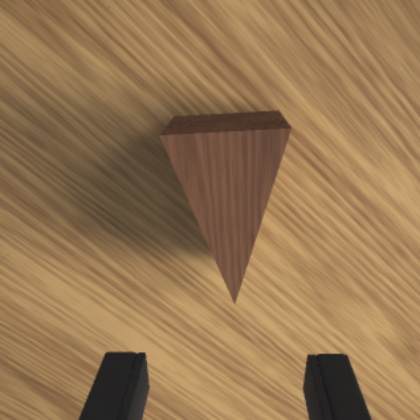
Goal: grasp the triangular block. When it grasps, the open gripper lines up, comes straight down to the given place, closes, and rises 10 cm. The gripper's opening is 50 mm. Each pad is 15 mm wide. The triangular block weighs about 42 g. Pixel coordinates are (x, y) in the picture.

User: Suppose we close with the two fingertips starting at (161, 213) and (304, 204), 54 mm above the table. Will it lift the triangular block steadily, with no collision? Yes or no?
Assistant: No
